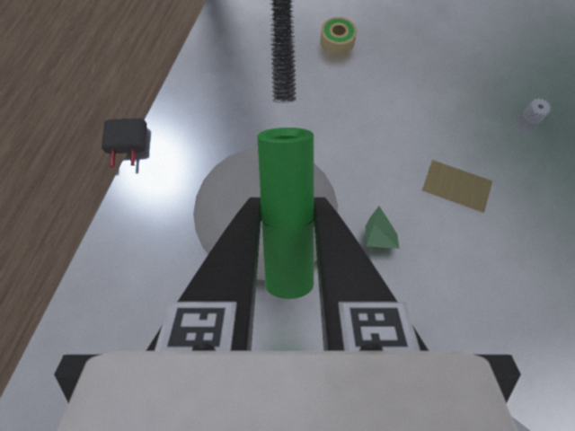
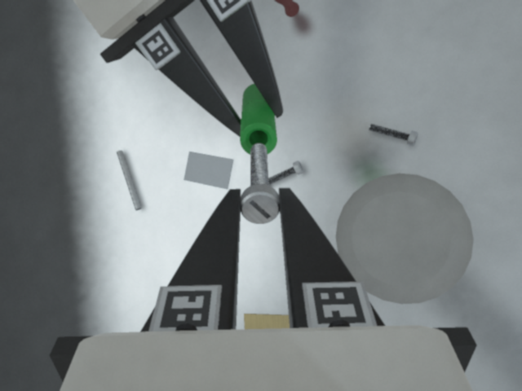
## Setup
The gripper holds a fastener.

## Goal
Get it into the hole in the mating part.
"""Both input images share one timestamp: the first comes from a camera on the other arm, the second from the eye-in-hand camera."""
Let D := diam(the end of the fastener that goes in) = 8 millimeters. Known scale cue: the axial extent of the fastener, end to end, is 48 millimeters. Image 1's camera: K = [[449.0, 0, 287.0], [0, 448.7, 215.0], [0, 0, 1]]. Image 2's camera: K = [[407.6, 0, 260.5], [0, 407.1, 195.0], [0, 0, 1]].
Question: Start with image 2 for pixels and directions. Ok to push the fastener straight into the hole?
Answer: Yes. It's lined up and straight, so push it straight in.
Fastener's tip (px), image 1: x=284, y=100
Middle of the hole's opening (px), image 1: x=285, y=133
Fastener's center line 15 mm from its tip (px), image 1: x=283, y=50
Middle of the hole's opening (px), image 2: x=258, y=140
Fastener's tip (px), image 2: x=258, y=150
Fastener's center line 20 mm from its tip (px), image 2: x=259, y=172
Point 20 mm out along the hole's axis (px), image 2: x=259, y=160
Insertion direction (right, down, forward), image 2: [-0.02, -0.56, 0.83]
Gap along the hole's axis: 10.7 mm
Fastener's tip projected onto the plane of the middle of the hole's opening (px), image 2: x=258, y=140
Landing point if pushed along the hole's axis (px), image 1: x=285, y=133
